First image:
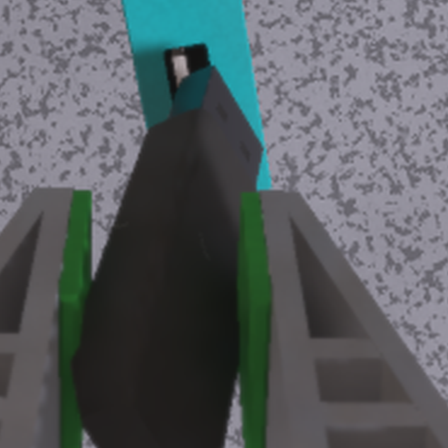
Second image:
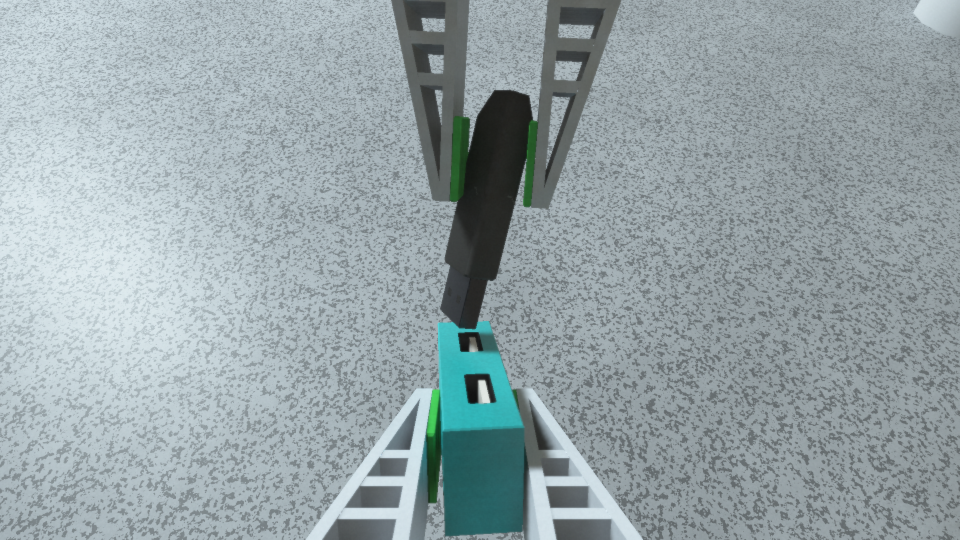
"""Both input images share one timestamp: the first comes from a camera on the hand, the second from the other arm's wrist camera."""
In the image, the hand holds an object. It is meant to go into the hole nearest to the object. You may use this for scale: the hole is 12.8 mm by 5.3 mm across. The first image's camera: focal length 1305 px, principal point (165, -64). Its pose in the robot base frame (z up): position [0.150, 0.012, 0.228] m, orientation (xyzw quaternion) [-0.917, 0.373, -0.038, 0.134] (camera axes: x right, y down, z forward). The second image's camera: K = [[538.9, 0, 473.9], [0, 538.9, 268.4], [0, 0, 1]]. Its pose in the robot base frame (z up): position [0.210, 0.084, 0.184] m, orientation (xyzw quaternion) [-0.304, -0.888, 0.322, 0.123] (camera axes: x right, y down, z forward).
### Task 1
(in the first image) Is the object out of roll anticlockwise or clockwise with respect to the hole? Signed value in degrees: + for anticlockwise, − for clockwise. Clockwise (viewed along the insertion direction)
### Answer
20
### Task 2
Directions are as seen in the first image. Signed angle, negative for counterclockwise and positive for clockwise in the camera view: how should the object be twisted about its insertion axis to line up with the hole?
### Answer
20°
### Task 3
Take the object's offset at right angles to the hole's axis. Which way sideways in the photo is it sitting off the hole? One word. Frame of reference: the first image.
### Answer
right
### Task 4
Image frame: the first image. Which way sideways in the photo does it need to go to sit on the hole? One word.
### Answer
left
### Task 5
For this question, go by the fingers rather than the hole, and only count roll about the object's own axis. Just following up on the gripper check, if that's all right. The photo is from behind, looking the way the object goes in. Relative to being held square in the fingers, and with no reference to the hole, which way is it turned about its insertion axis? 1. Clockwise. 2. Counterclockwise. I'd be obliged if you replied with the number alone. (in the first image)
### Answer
2
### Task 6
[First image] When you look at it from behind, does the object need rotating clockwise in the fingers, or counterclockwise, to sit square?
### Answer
clockwise
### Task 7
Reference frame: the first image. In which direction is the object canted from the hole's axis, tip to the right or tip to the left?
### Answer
Right
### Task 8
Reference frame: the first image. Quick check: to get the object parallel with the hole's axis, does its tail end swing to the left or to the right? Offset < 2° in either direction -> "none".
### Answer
Right
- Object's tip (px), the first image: (222, 113)
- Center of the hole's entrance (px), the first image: (193, 94)
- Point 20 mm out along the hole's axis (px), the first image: (208, 183)
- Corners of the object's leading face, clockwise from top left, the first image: (180, 77), (214, 62), (265, 148), (230, 162)
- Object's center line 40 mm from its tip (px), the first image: (159, 349)
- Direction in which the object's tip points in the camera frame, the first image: [0.18, -0.38, 0.91]
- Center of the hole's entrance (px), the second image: (470, 341)
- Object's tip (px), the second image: (457, 319)
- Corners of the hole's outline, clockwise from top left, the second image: (457, 332), (478, 331), (483, 351), (460, 352)
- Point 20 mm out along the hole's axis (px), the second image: (469, 258)
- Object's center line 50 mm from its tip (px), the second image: (509, 102)
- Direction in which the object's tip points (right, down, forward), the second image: [-0.23, 0.95, 0.20]
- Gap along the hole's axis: 5.5 mm
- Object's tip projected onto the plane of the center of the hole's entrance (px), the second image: (457, 341)
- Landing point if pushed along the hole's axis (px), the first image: (218, 91)
